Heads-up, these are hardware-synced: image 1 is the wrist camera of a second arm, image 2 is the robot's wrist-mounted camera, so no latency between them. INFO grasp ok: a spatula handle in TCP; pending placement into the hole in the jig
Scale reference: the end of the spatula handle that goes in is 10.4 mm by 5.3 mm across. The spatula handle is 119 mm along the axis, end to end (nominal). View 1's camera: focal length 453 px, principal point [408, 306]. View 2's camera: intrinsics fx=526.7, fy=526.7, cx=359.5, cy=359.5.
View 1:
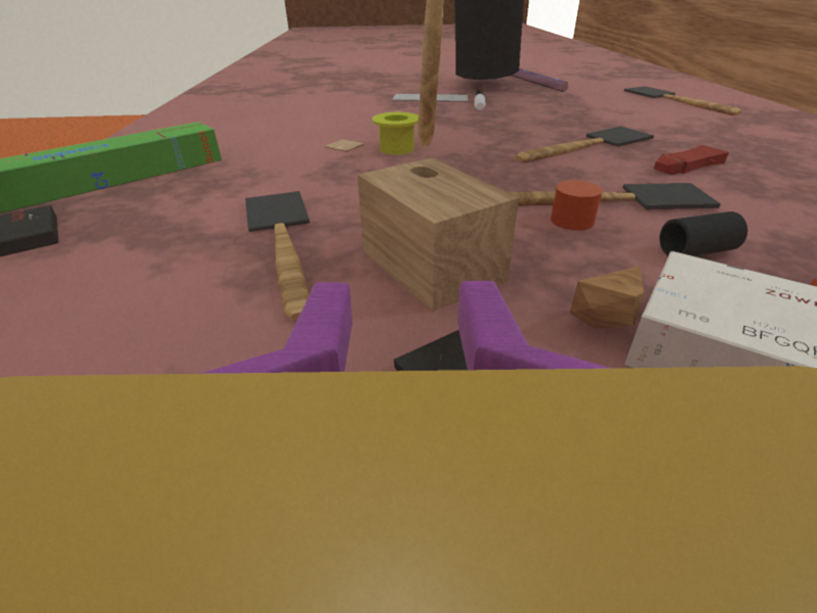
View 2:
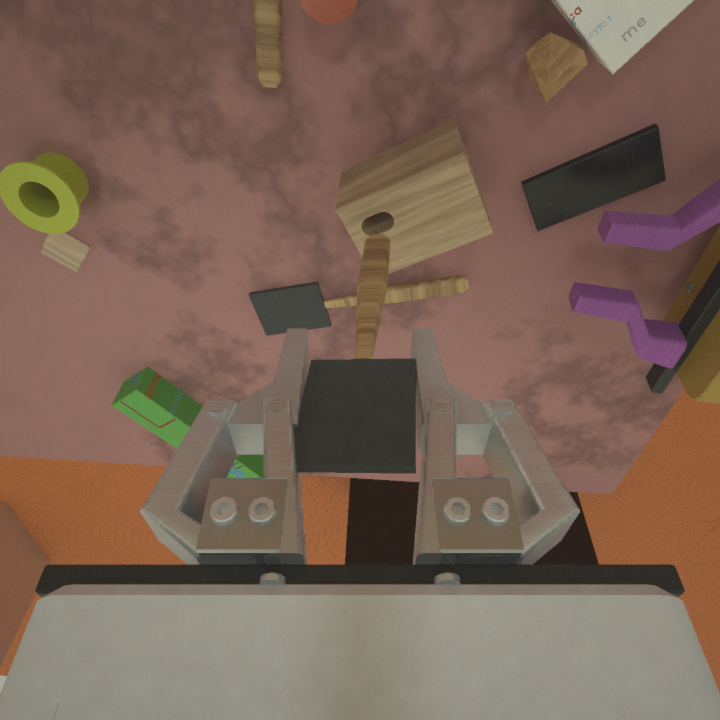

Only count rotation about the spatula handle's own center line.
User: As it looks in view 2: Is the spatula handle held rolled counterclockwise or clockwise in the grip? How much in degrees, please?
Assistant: Counterclockwise, 5°

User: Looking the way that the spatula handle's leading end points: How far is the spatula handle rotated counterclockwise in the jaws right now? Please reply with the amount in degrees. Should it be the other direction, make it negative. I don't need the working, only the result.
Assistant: 5

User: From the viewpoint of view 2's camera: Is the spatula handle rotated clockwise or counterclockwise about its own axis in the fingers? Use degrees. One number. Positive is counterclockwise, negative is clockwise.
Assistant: 5
